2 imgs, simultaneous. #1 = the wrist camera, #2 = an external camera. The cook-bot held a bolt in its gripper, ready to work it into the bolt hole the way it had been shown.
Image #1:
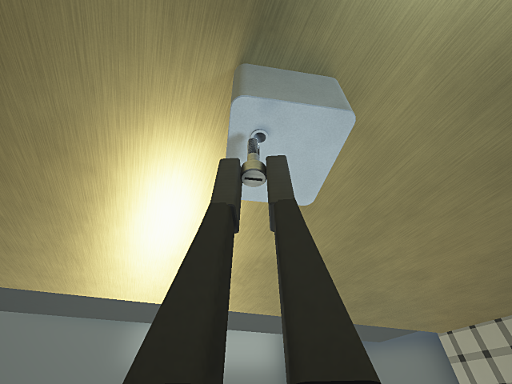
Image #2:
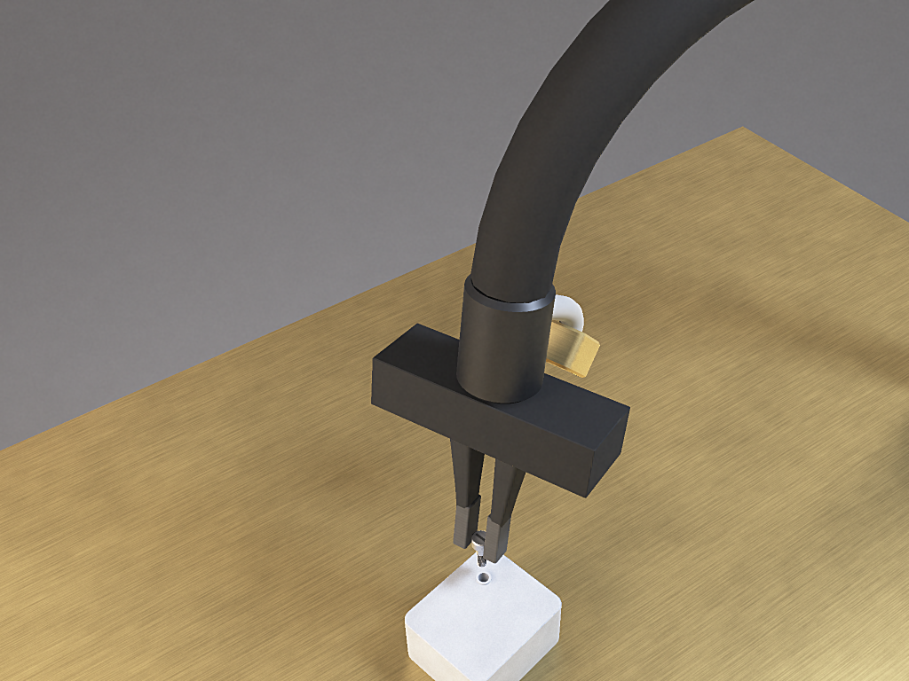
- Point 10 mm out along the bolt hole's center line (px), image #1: (260, 149)
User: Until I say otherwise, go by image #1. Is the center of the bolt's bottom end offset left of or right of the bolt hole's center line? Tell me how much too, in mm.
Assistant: Left, 3 mm
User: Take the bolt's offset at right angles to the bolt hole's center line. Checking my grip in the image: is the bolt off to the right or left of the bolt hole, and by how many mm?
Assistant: Left, 3 mm
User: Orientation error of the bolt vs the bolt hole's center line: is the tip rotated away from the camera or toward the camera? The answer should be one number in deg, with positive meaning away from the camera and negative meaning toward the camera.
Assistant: 0
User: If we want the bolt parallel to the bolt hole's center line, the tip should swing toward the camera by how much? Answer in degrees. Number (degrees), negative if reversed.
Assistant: 0
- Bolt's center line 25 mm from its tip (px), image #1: (253, 177)
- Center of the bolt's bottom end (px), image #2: (481, 563)
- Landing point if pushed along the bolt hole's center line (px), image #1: (253, 132)
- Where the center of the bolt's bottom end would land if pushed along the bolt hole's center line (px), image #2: (481, 571)
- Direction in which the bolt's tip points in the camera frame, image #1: [0.00, -0.75, 0.66]
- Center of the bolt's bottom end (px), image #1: (253, 142)
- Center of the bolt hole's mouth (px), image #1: (259, 137)
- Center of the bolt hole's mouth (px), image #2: (483, 577)
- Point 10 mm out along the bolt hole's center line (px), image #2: (483, 567)
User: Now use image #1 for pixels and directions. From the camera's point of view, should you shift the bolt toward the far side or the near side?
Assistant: The far side
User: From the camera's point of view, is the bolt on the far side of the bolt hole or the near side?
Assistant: The near side
